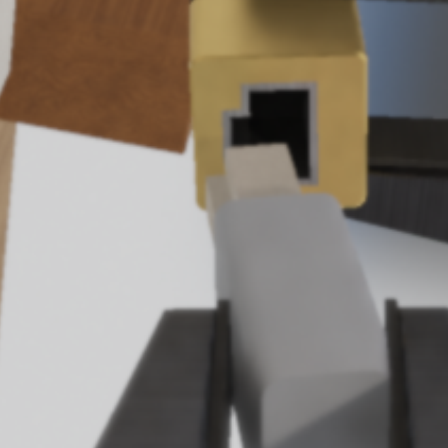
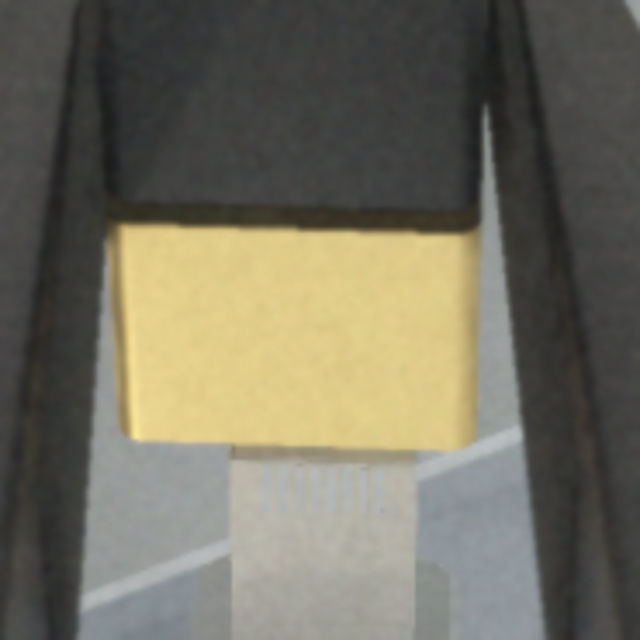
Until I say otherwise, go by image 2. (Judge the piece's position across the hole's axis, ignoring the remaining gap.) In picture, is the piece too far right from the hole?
Yes

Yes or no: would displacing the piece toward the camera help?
Yes

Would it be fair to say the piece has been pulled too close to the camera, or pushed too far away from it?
pushed

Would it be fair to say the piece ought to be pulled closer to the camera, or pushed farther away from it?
pulled

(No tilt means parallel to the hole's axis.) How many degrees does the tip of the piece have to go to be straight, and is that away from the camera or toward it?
7°, toward the camera
